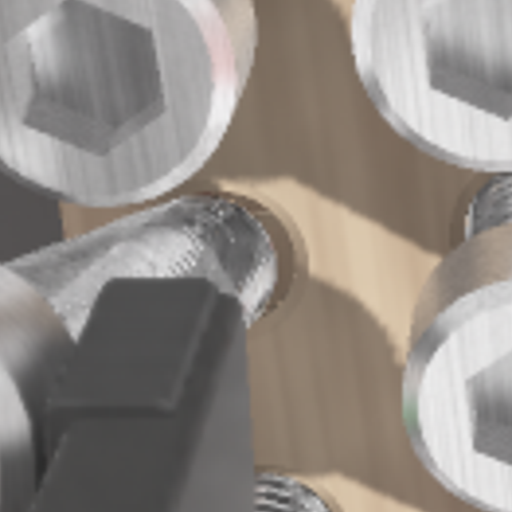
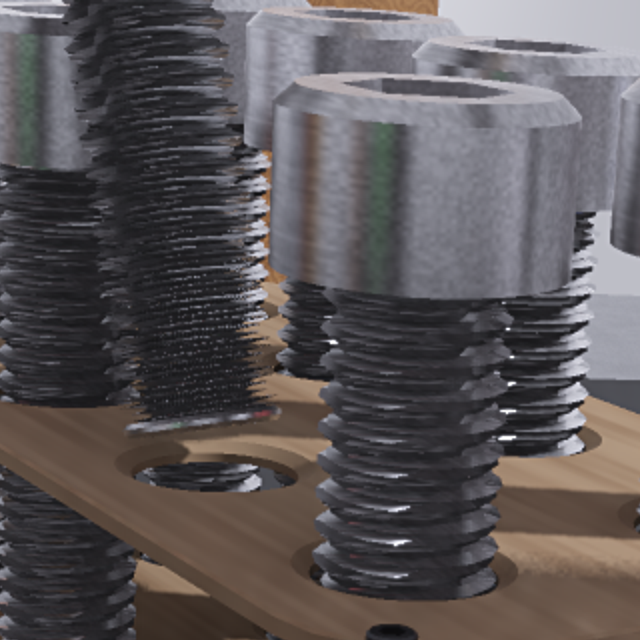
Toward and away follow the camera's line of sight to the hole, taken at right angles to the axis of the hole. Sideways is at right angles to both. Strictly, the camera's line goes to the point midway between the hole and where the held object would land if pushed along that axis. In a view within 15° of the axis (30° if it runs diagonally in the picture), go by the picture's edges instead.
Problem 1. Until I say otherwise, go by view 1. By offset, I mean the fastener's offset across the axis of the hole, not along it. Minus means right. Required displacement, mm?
-2 mm

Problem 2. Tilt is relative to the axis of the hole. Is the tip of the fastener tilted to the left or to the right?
The tip is tilted to the right.

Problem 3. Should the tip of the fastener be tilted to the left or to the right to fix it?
The tip should be tilted to the left.

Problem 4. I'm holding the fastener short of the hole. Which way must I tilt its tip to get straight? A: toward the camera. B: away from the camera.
A
